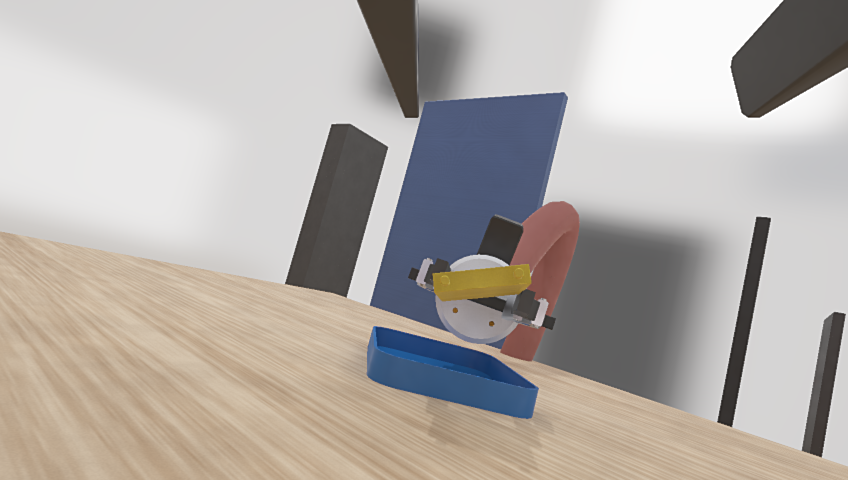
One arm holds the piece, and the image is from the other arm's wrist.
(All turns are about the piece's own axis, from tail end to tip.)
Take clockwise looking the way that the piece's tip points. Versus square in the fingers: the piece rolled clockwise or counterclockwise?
Clockwise

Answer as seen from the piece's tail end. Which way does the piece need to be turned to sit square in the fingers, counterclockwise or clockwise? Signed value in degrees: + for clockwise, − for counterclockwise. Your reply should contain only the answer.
-25

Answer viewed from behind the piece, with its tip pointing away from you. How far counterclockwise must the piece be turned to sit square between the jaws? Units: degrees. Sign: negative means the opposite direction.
+25
